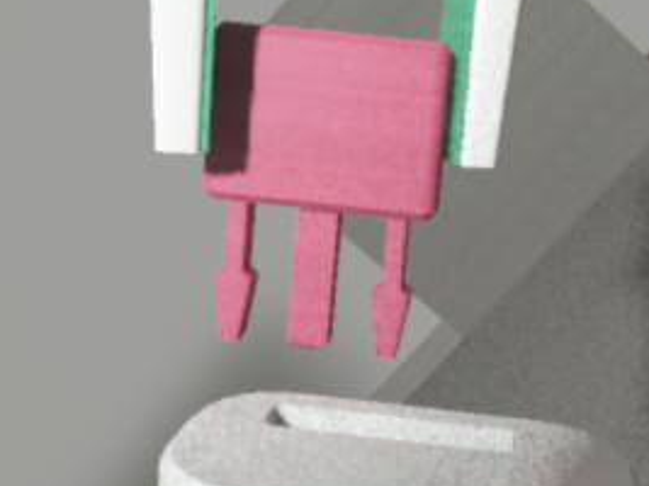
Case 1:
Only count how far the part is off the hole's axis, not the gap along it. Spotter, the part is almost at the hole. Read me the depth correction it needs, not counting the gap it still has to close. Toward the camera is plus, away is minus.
+21.8 mm
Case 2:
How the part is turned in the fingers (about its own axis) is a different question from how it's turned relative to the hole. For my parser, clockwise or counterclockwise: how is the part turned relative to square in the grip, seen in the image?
clockwise
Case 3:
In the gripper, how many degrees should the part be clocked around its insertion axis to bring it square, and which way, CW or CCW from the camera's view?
18° CCW
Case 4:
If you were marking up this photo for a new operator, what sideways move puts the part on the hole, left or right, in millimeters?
Right, 9.4 mm
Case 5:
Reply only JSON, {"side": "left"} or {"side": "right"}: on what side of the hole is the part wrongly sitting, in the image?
{"side": "left"}
